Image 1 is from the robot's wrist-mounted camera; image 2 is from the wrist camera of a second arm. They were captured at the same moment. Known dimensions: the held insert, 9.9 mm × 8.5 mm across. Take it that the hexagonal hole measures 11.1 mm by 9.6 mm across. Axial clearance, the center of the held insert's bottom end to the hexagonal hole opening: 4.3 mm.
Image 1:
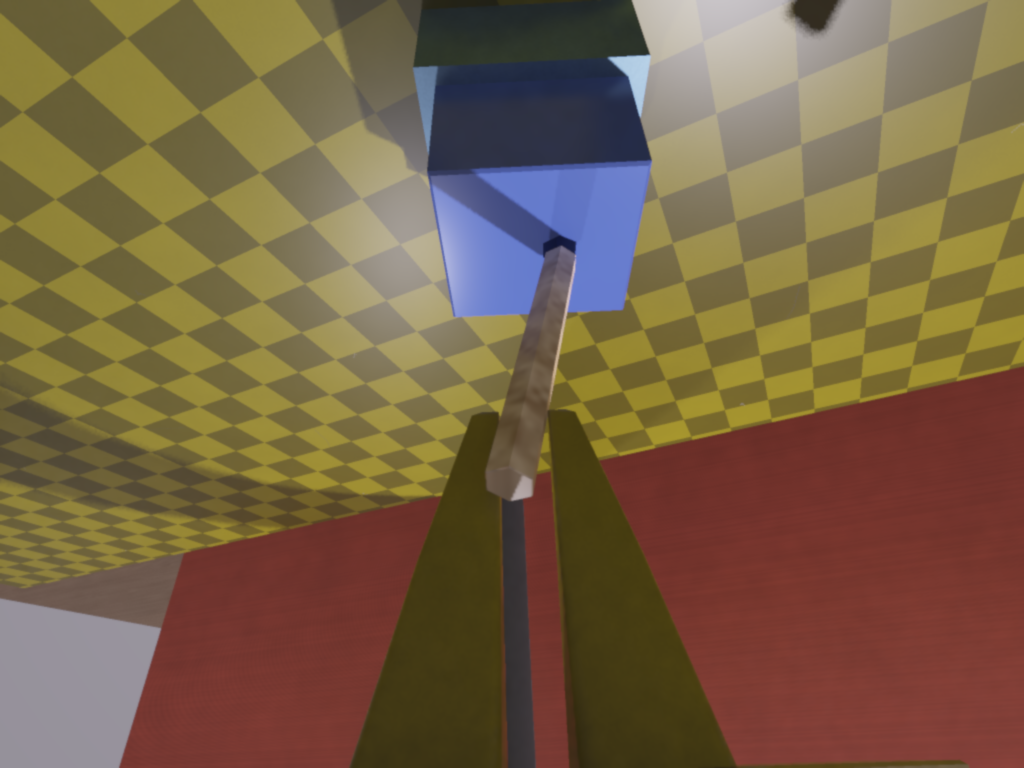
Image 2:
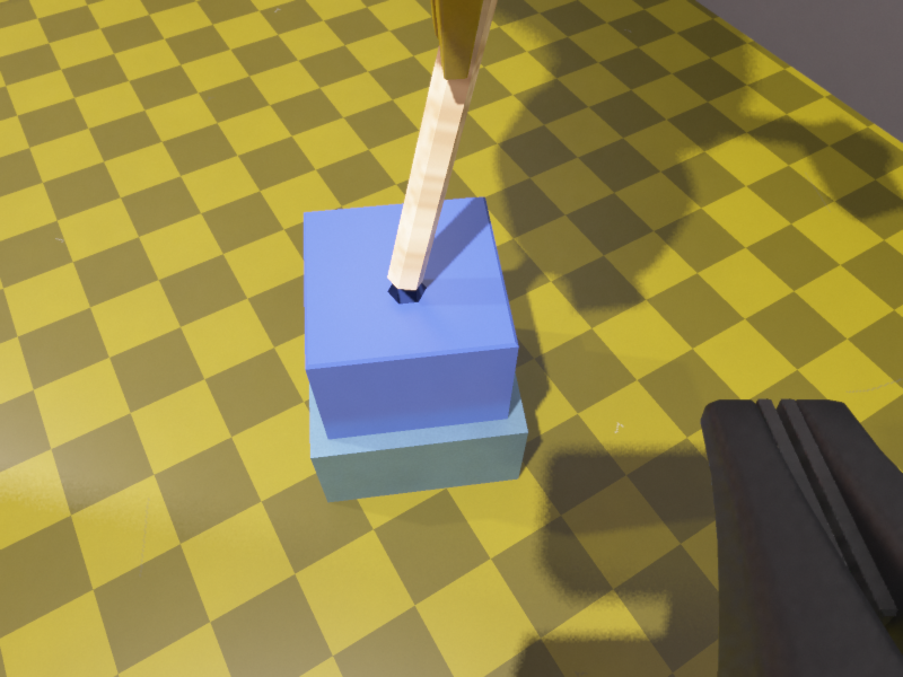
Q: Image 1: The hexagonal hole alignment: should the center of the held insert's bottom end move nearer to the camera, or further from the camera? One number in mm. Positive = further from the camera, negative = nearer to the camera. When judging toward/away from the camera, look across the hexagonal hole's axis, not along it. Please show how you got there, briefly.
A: Image 1: leading end at [560, 261], hexagonal hole at [559, 249]
Image 2: leading end at [405, 280], hexagonal hole at [407, 289]
Let g be the gap along the axis, d the offset away from image 1's camera, and s the offset to the right in image 1
s ≈ 0.0 mm
In image 1 it looks 3.2 mm out along the axis: 0.68 g + 0.73 d = 3.2
In image 2 it looks -0.4 mm across the axis (right is positive): -0.99 d + 0.15 s = -0.4
Solving: g = 4.3 mm, d = 0.4 mm
Answer: -0.4

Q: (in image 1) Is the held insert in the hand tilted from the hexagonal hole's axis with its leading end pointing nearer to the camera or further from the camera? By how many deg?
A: 16° further

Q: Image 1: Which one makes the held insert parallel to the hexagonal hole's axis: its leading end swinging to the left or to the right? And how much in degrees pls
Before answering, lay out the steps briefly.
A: Leading end at [560, 261]
50 mm back along its center line: [535, 371]
If it were straight, that would be at [576, 410]
The difference has a component of 35.7 px to the left
At about 4.38 px/mm, that's 35.7 / 4.38 = 8.2 mm
Its tail end leans asin(8.2 / 50) = 9° that way, so its leading end points to the right
Answer: 9° left
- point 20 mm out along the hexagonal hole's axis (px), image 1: [564, 301]
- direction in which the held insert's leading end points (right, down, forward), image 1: [0.18, -0.64, 0.74]
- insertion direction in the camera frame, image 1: [-0.02, -0.82, 0.56]
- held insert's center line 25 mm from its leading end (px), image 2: [424, 202]
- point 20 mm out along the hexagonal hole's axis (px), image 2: [403, 240]
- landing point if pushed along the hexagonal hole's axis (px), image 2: [405, 289]
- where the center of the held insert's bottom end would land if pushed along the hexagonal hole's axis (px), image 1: [559, 250]

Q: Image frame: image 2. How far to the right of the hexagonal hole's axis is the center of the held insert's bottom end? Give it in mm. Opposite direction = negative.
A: -0.4
